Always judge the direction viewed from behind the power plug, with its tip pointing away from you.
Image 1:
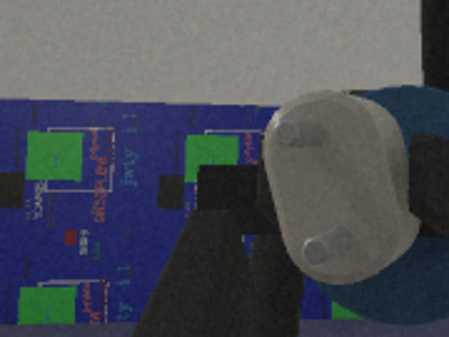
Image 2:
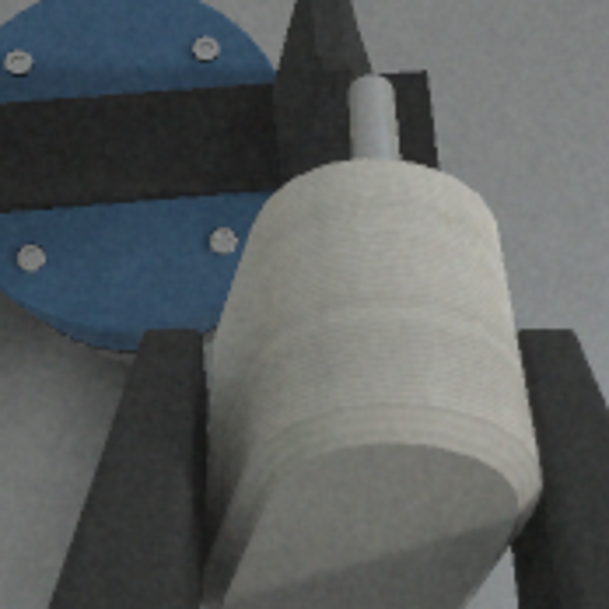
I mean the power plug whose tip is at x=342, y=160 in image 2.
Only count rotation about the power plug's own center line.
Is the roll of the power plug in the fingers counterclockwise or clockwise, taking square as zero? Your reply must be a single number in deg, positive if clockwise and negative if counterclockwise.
15
